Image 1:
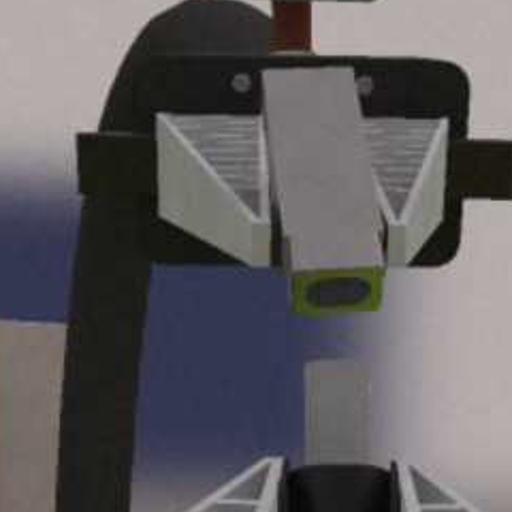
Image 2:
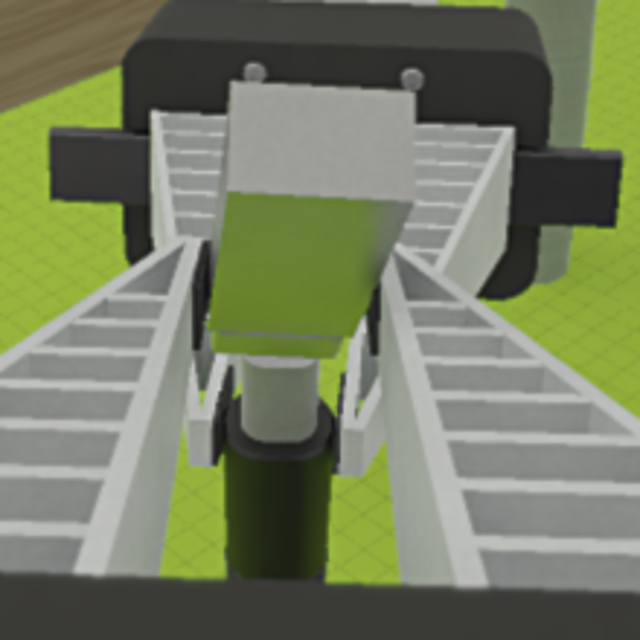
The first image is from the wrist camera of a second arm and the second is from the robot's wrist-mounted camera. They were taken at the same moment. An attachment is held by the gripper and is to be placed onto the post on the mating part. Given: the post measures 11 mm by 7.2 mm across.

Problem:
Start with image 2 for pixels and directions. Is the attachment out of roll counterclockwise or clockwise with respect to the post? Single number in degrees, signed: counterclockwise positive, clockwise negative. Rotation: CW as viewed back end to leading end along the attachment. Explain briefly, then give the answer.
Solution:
Across its leading end, its midline runs from (212, 308) to (338, 315)
Matched to the post, that would run from (212, 307) to (338, 315)
So it's rolled about 1° counterclockwise
=> 1
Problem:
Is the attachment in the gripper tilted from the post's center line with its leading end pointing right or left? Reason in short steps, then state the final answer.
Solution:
Leading end at (275, 311)
50 mm back along its center line: (320, 147)
If it were straight, that would be at (280, 7)
The difference has a component of 41.9 px right
At about 10.11 px/mm, that's 41.9 / 10.11 = 4.1 mm
Its back end leans asin(4.1 / 50) = 5° that way, so its leading end points left
=> Left
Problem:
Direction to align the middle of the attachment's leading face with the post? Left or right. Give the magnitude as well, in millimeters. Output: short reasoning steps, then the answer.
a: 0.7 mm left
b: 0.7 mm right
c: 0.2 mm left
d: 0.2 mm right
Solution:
Leading end at (275, 311), post at (280, 347)
Gap along the axis ≈ 15.0 mm
Pushed straight on, it lands at (274, 381)
Its miss has a component of 5.4 px left
Scale that way ≈ 7.4 px/mm
Offset = 5.4 / 7.4 = 0.7 mm
=> b
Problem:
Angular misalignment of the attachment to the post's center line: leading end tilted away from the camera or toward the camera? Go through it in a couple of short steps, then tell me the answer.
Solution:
Leading end at (275, 311)
50 mm back along its center line: (320, 147)
If it were straight, that would be at (280, 7)
The difference has a component of 116.4 px toward the camera
At about 6.85 px/mm, that's 116.4 / 6.85 = 17.0 mm
Its back end leans asin(17.0 / 50) = 20° that way, so its leading end points away from the camera
=> Away
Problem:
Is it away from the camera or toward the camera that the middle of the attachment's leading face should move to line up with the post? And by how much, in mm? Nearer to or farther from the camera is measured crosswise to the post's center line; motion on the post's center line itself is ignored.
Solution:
Away, 5.8 mm
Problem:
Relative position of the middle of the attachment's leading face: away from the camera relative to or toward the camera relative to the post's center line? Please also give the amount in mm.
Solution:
Toward, 5.8 mm
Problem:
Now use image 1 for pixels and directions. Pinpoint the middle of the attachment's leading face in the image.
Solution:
(337, 292)
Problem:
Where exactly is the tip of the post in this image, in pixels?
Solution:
(337, 365)
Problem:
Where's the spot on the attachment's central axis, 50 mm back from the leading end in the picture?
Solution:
(306, 97)
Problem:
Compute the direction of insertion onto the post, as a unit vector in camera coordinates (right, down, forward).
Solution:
[0.01, 0.98, -0.22]
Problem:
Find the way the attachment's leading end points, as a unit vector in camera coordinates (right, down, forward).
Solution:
[0.11, 0.84, -0.53]
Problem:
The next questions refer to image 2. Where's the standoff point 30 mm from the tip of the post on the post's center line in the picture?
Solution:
(283, 198)
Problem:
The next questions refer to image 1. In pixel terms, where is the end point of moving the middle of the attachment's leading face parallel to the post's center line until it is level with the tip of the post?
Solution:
(338, 375)
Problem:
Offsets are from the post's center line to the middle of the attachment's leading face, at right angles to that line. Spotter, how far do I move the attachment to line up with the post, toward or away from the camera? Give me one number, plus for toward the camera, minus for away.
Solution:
+5.8 mm
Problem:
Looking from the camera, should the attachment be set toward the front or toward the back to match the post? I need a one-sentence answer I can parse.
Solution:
It should be set toward the front.
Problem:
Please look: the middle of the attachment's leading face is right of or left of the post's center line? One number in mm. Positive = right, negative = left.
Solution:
0.2
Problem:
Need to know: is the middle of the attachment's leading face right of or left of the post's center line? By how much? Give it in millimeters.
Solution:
Right, 0.2 mm
